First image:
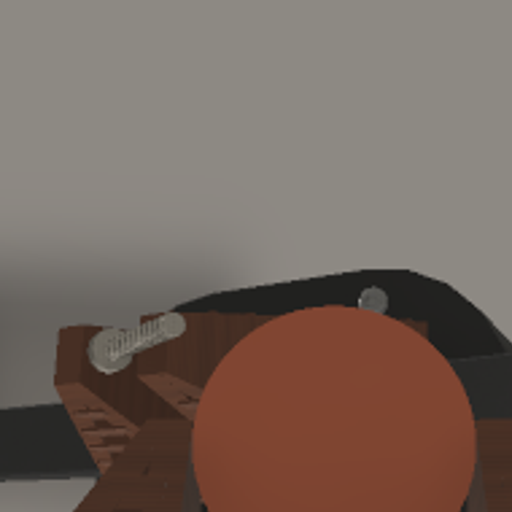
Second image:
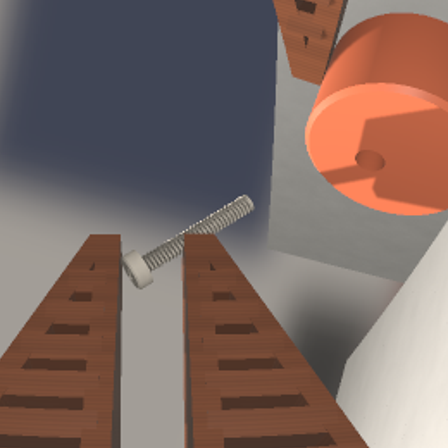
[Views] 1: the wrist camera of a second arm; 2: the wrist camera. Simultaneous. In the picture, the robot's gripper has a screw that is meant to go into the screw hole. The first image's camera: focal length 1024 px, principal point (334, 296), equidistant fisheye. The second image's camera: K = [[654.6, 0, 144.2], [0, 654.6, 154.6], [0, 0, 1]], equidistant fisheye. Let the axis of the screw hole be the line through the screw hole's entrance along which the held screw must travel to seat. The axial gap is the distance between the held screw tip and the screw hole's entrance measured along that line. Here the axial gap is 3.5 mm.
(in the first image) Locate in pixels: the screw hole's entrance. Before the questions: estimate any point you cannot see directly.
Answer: (306, 448)
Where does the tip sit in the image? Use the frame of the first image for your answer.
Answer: (174, 324)
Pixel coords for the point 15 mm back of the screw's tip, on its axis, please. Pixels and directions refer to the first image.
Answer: (126, 344)
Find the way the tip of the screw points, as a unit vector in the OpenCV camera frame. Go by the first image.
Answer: [0.55, -0.20, -0.81]
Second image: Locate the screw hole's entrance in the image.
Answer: (370, 160)
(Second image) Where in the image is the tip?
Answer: (248, 202)
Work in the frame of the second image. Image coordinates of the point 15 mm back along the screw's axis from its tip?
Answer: (169, 250)
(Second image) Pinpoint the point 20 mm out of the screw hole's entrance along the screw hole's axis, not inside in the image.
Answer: (333, 280)
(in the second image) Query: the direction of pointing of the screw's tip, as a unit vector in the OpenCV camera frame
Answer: [0.85, -0.47, 0.26]
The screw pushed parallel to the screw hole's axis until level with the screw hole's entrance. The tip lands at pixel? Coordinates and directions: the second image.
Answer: (255, 185)
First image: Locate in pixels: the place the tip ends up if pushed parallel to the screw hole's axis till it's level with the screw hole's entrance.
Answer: (170, 315)
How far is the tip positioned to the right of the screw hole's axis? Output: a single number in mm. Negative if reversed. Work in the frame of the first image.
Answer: -15.4
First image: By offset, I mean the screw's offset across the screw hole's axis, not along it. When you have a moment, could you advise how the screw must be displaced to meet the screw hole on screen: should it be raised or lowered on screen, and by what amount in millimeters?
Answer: Lowered, 14.9 mm
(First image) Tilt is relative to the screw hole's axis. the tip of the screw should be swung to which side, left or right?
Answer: left
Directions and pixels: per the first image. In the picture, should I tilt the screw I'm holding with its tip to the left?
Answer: Yes
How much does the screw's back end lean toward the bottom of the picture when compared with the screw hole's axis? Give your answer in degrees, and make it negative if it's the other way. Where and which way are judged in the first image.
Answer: -3
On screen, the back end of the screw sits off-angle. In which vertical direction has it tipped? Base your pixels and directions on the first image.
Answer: Up
